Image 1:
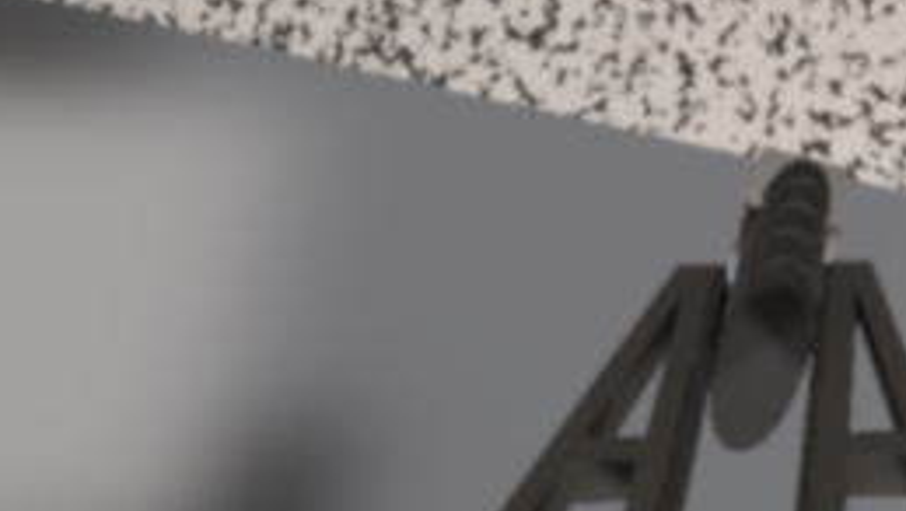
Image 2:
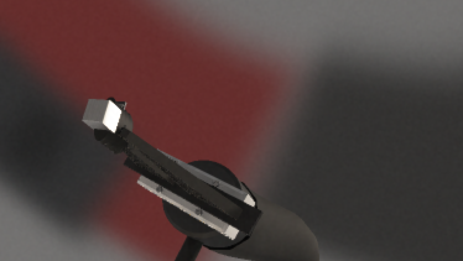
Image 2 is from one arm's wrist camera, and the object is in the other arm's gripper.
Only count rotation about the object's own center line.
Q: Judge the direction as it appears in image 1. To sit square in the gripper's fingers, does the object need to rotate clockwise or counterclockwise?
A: Counterclockwise
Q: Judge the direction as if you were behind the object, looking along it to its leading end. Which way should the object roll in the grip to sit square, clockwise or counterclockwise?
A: Counterclockwise
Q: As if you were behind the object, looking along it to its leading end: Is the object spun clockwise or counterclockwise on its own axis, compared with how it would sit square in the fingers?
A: Clockwise
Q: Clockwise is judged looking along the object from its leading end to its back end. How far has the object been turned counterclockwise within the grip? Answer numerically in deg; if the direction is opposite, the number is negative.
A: 17
